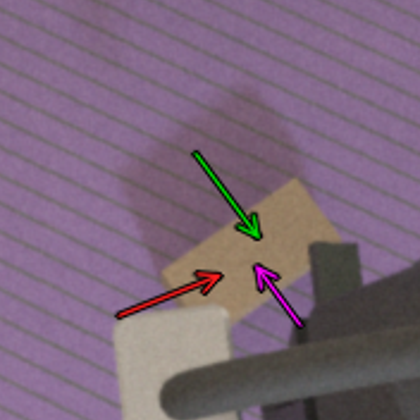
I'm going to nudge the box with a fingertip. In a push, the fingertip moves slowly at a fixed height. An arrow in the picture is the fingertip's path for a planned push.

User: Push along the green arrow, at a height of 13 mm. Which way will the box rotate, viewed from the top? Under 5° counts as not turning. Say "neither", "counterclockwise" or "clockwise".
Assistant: clockwise
